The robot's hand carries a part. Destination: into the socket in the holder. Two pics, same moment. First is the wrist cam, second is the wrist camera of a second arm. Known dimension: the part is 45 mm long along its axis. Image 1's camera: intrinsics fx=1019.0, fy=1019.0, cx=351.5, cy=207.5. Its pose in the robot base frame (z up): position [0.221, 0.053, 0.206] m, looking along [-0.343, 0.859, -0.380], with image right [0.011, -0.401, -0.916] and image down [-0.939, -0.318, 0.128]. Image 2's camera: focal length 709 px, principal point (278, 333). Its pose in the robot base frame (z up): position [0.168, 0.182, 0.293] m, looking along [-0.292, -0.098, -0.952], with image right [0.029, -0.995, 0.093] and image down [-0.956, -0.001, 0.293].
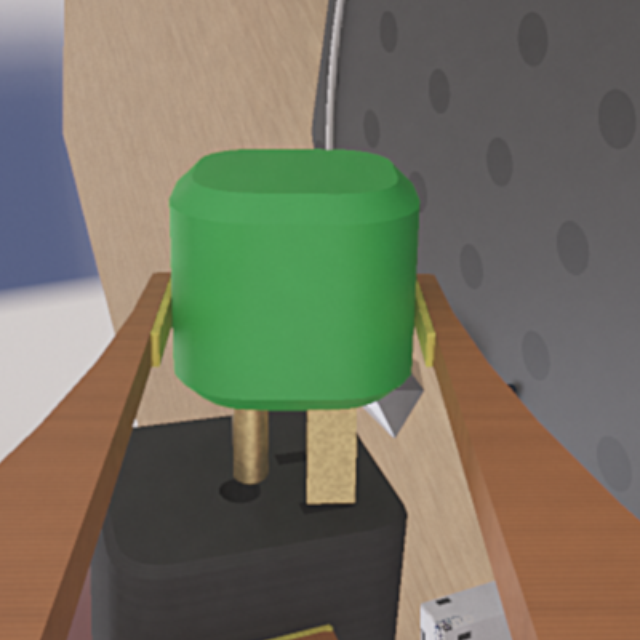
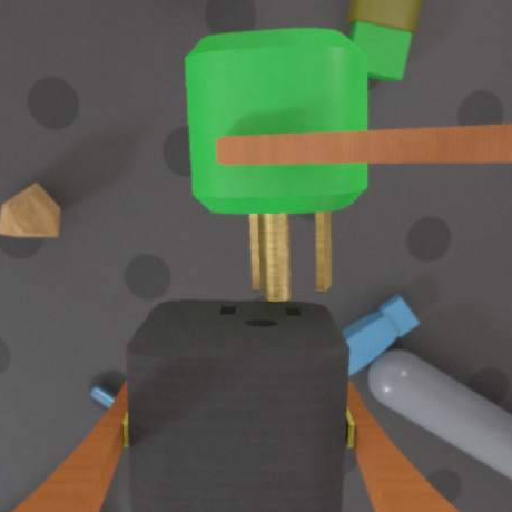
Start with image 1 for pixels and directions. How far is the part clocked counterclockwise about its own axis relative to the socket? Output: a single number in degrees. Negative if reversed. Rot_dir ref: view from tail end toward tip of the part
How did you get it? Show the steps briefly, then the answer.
Across its tip, its midline runs from (234, 477) to (350, 476)
Matched to the socket, that would run from (235, 486) to (347, 467)
So it's rolled about 17° clockwise
So: -17
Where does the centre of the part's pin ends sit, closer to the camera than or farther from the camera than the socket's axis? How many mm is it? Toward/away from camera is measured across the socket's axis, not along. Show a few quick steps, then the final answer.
Image 1: tip at (292, 477), socket at (279, 484)
Image 2: tip at (285, 294), socket at (260, 316)
Let g be the gap along the axis, d the offset away from image 1's camera, and s the offset to the right in image 1
s ≈ 1.8 mm
In image 1 it looks 1.1 mm out along the axis: 0.83 g + 0.56 d = 1.1
In image 2 it looks 4.6 mm across the axis (right is positive): -0.95 d + 0.3 s = 4.6
Solving: g = 4.2 mm, d = -4.3 mm
So: closer, 4.3 mm
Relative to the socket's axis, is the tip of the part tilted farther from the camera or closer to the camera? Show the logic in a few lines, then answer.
Tip at (292, 477)
30 mm back along its center line: (294, 275)
If it were straight, that would be at (303, 279)
The difference has a component of 3.8 px farther from the camera
At about 2.94 px/mm, that's 3.8 / 2.94 = 1.3 mm
Its tail end leans asin(1.3 / 30) = 2° that way, so its tip points closer to the camera
So: closer
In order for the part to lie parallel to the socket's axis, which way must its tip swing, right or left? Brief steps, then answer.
Tip at (292, 477)
30 mm back along its center line: (294, 275)
If it were straight, that would be at (303, 279)
The difference has a component of 8.9 px left
At about 7.61 px/mm, that's 8.9 / 7.61 = 1.2 mm
Its tail end leans asin(1.2 / 30) = 2° that way, so its tip points right
So: left
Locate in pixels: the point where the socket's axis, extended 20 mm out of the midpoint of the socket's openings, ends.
(285, 361)
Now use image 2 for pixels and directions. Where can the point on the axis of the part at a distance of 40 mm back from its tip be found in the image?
(279, 69)
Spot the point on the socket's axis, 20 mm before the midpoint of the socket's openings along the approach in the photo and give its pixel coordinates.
(262, 209)
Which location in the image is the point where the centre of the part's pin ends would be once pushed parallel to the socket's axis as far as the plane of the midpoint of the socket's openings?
(285, 316)
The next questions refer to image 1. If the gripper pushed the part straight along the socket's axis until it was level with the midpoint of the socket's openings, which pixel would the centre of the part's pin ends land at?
(291, 502)
